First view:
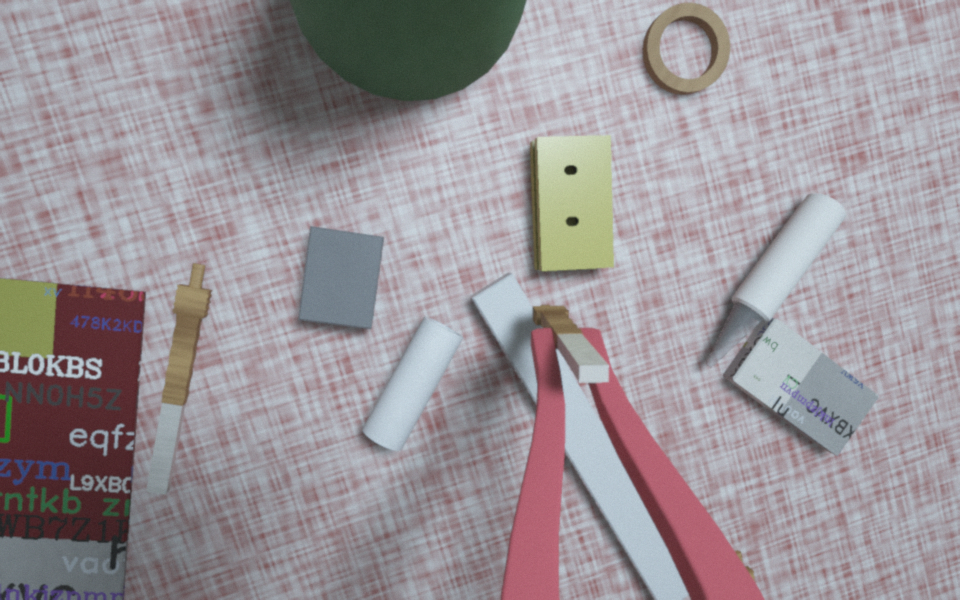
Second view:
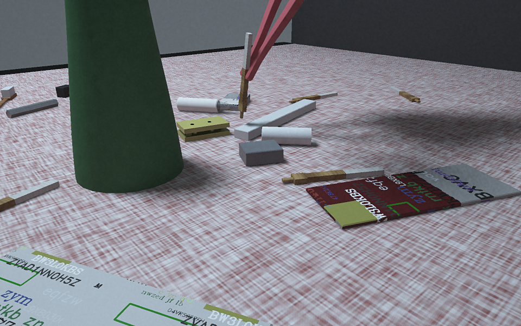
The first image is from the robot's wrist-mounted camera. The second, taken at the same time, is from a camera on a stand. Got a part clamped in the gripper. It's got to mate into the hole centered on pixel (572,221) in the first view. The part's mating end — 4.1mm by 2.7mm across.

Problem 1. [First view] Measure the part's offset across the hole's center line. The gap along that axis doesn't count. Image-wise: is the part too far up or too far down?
Too far down

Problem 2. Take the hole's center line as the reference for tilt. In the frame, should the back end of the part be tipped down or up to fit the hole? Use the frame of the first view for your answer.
up

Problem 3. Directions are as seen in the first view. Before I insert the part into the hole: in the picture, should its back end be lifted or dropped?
Lifted

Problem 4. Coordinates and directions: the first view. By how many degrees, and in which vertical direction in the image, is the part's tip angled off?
4.5° up

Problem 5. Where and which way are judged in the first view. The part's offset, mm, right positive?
-9.8 mm

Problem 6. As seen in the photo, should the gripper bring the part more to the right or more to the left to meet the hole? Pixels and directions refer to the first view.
It should bring it more to the right.

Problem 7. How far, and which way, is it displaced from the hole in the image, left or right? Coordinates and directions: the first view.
9.8 mm left

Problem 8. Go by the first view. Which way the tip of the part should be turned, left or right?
It should be turned to the left.

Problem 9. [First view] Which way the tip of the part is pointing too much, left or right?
It points too much to the right.
